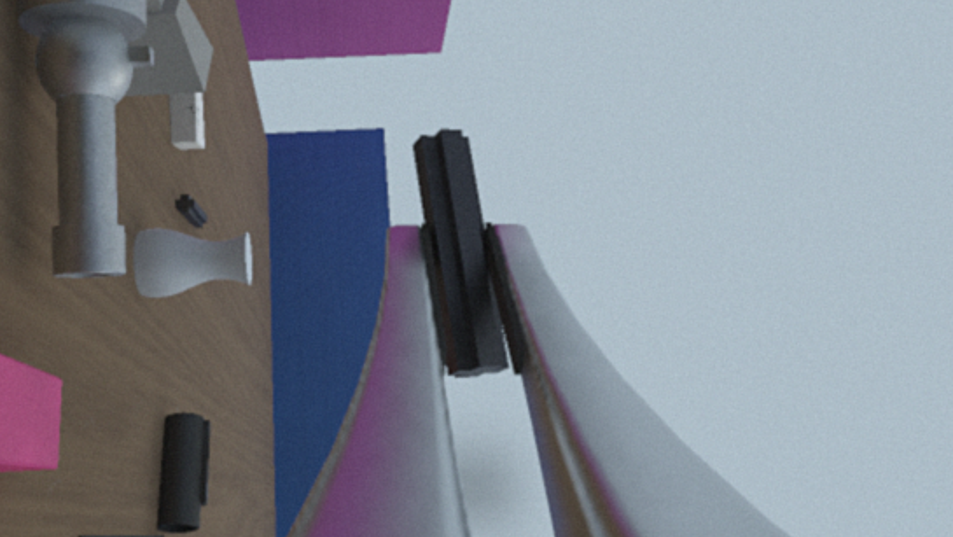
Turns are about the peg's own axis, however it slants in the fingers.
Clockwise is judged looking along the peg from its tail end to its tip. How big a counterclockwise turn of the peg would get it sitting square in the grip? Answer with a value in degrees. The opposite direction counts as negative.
18.5
